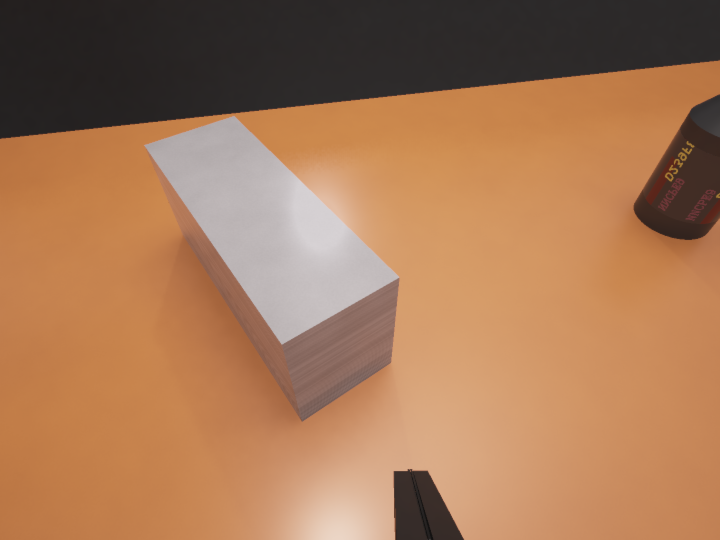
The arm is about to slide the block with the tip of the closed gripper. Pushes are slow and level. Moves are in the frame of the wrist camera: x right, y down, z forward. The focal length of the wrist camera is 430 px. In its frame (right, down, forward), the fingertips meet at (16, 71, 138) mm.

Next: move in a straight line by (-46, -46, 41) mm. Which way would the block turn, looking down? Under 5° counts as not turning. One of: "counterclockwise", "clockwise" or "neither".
neither
